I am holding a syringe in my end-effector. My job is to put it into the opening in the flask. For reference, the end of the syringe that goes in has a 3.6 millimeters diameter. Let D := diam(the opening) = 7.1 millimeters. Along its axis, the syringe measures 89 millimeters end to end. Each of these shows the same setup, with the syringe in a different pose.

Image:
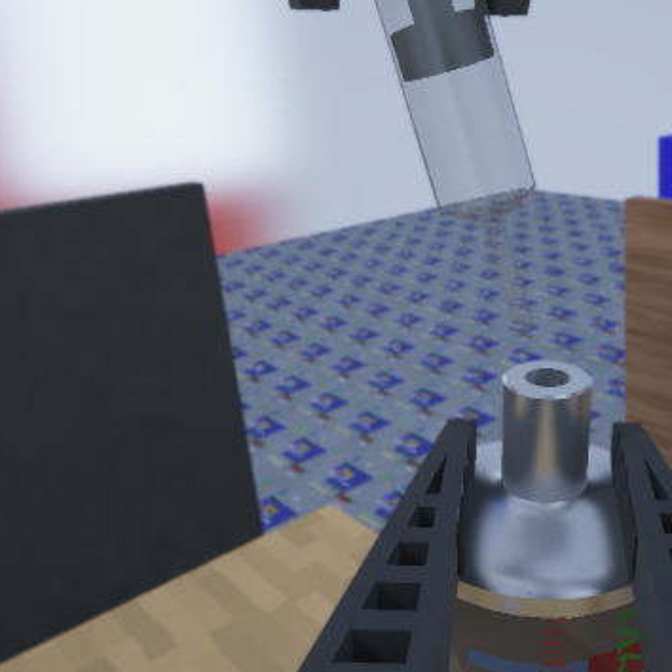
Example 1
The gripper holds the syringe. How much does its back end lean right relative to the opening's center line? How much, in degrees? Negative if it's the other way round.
-17
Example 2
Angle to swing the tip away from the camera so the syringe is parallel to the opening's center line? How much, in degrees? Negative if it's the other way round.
4

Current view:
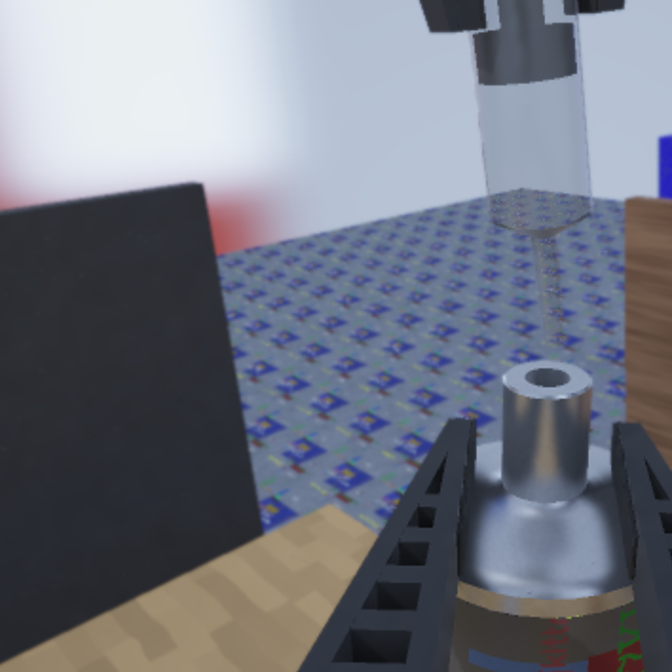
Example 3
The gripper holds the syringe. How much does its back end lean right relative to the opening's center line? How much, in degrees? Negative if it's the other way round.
-7
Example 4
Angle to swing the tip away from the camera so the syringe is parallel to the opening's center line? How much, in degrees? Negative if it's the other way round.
-4
